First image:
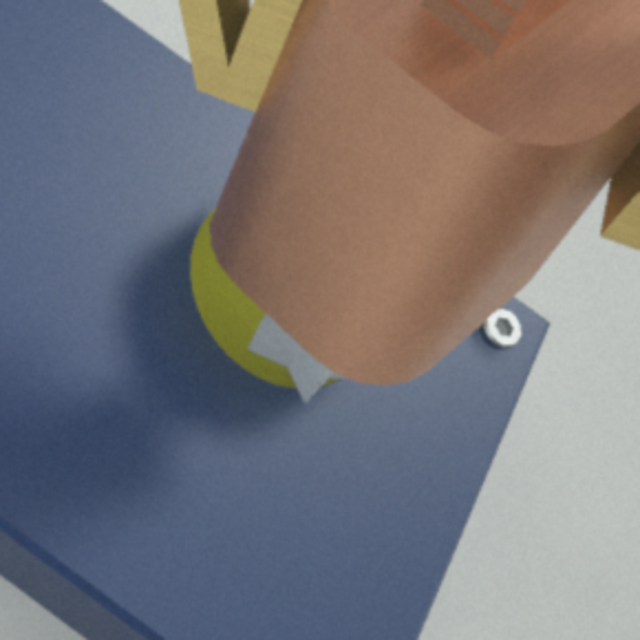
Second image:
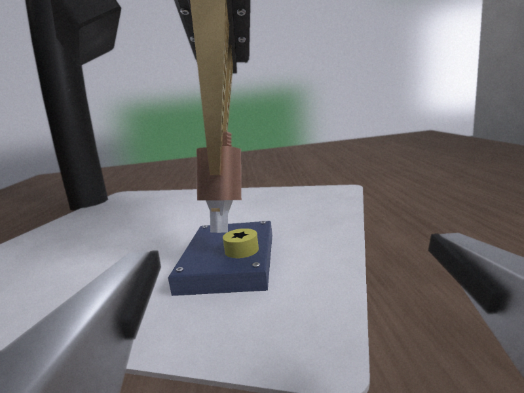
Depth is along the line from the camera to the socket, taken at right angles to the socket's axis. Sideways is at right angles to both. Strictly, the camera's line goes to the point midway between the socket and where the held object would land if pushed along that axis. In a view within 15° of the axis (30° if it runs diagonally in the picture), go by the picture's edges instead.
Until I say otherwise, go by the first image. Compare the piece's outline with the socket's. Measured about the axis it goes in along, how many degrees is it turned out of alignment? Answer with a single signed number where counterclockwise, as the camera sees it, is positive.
-20 degrees
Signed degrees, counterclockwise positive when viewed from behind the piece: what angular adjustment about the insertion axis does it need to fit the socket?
+20
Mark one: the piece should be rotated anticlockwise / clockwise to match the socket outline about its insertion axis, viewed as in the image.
anticlockwise
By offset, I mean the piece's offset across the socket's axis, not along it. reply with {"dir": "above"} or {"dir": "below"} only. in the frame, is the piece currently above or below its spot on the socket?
{"dir": "below"}
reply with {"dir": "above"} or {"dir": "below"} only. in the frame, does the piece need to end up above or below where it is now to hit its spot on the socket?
{"dir": "above"}
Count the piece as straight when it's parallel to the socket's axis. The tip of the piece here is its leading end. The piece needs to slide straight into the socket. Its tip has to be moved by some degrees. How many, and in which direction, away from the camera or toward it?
5 degrees, toward the camera.
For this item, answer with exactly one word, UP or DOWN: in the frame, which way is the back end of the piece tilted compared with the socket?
UP
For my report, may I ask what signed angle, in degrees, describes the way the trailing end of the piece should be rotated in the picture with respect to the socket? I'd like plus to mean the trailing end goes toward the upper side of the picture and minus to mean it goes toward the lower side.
-17°
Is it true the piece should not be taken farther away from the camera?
No
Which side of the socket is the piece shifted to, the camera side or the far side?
The camera side, 10.5 mm.
